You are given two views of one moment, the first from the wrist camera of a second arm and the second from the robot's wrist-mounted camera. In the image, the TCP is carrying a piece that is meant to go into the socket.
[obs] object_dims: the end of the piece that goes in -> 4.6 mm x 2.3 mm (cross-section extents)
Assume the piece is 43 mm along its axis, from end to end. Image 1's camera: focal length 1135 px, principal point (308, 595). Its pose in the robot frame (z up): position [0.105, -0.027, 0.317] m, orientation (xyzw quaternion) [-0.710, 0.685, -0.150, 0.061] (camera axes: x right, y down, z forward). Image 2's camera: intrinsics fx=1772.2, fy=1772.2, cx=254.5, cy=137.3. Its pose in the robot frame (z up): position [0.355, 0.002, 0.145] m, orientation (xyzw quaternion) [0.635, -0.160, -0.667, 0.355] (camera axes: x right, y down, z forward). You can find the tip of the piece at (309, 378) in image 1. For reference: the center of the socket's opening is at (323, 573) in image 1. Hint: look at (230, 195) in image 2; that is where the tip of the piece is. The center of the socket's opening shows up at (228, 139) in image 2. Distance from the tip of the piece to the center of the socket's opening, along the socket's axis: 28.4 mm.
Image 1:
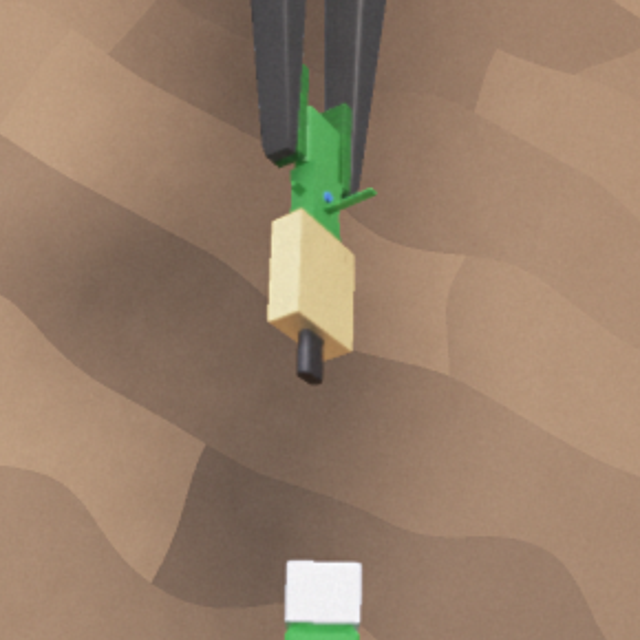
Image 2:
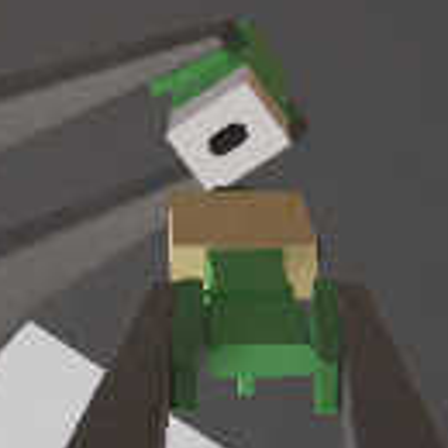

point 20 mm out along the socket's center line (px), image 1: (327, 428)
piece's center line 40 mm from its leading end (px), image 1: (317, 138)
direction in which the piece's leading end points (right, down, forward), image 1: [-0.03, 0.95, -0.30]
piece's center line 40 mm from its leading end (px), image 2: (258, 348)
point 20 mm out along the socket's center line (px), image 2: (224, 200)
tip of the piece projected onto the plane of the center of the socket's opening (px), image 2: (235, 108)
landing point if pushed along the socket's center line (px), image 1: (303, 577)
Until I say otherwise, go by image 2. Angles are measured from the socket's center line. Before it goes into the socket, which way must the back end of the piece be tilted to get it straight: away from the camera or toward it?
The back end must be tilted 3° away from the camera.
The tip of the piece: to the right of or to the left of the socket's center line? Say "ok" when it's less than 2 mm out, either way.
ok
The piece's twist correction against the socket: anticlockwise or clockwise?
The twist correction is anticlockwise.
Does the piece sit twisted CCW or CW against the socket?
It sits twisted 36° CW.
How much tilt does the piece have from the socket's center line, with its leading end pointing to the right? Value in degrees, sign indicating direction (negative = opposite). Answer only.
-4
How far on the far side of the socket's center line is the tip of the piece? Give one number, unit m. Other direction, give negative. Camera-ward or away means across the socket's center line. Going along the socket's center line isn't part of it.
-0.0039
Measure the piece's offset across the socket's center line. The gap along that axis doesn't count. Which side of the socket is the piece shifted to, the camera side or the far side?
The camera side, 3.9 mm.
